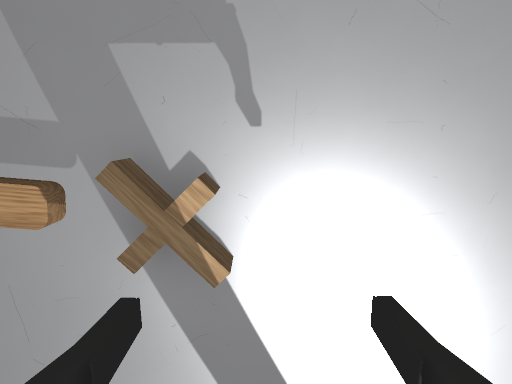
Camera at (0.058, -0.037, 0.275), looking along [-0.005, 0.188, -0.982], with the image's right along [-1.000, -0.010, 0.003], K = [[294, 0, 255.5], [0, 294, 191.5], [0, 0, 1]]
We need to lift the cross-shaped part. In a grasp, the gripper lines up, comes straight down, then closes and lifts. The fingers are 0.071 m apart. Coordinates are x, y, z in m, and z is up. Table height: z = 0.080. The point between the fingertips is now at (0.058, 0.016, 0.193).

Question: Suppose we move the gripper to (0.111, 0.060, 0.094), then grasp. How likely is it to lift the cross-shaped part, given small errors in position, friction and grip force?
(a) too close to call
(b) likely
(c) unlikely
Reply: c

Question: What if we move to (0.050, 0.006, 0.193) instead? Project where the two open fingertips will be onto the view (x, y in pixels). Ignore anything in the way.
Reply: (163, 282) and (397, 281)

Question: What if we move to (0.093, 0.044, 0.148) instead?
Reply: (105, 310) and (255, 309)

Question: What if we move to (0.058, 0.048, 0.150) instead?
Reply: (180, 319) and (330, 317)

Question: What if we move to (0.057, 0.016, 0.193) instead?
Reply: (144, 312) and (374, 310)

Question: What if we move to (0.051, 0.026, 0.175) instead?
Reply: (177, 307) and (367, 306)

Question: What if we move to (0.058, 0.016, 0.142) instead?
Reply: (181, 249) and (329, 248)

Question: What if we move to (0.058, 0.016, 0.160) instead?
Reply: (171, 266) and (340, 264)

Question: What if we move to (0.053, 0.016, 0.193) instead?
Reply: (154, 312) and (384, 310)
